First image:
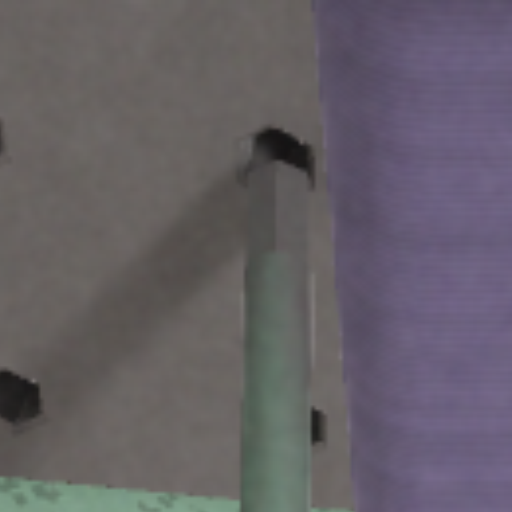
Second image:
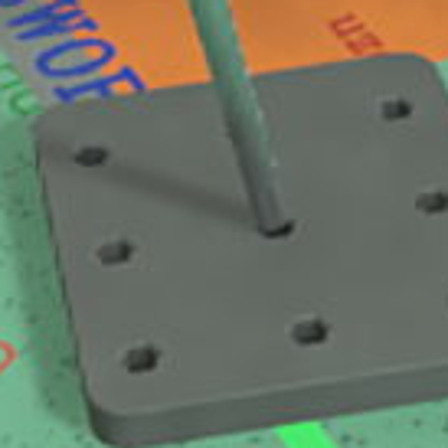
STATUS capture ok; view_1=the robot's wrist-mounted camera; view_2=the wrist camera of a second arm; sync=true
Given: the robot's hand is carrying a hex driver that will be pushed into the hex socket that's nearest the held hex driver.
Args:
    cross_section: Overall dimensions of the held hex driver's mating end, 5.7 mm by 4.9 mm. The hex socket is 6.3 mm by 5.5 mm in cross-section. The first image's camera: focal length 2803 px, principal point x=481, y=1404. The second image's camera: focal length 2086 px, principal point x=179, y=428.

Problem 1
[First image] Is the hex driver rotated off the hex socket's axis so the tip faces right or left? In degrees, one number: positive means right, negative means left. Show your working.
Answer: Tip at x=279, y=182
30 mm back along its center line: x=275, y=475
If it were straight, that would be at x=213, y=416
The difference has a component of 76.3 px right
At about 12.88 px/mm, that's 76.3 / 12.88 = 5.9 mm
Its tail end leans asin(5.9 / 30) = 11° that way, so its tip points left
Answer: -11
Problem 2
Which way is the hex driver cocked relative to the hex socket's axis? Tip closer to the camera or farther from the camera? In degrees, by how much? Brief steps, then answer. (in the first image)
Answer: Tip at x=279, y=182
30 mm back along its center line: x=275, y=475
If it were straight, that would be at x=213, y=416
The difference has a component of 44.2 px farther from the camera
At about 9.94 px/mm, that's 44.2 / 9.94 = 4.4 mm
Its tail end leans asin(4.4 / 30) = 8° that way, so its tip points closer to the camera
Answer: closer, 8 deg
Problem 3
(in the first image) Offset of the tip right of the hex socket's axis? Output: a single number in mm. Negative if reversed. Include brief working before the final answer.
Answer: Tip at x=279, y=182, hex socket at x=274, y=165
Gap along the axis ≈ 1.9 mm
Pushed straight in, it lands at x=283, y=168
Its miss has a component of 9.1 px right
Scale that way ≈ 12.16 px/mm
Offset = 9.1 / 12.16 = 0.7 mm
Answer: 0.7
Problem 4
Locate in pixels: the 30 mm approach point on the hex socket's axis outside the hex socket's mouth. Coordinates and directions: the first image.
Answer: x=209, y=396
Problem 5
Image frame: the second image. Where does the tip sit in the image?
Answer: x=273, y=218
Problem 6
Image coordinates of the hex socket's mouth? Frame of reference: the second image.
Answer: x=274, y=224
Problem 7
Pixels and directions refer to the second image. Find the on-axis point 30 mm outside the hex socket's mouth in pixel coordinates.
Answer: x=269, y=75
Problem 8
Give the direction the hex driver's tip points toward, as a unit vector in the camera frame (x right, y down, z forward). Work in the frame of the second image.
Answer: [0.23, 0.55, 0.81]
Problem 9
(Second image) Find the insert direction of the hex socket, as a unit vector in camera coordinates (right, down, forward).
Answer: [0.06, 0.70, 0.71]
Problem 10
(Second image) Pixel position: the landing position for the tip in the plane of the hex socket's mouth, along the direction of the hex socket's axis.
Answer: x=273, y=227
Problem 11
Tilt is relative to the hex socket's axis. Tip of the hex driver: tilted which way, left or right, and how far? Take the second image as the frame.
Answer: 10° to the right
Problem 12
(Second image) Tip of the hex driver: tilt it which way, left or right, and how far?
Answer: 10° to the left
